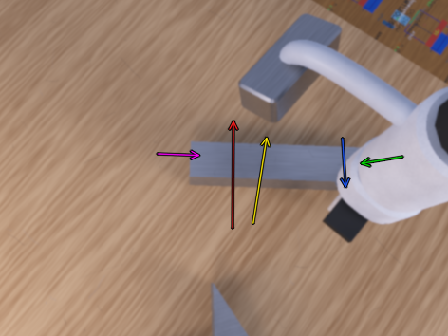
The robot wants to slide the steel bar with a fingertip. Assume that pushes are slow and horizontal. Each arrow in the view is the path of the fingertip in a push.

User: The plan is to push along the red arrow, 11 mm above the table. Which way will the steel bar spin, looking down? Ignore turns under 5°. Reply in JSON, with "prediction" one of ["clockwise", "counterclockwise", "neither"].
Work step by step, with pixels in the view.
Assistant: The push goes from [232, 227] to [233, 121].
In the view, it goes mostly up.
The center of mass is at [282, 167].
The push's line passes left of the center of mass.
Pushing up, left of the center of mass, turns it clockwise.
Answer: {"prediction": "clockwise"}
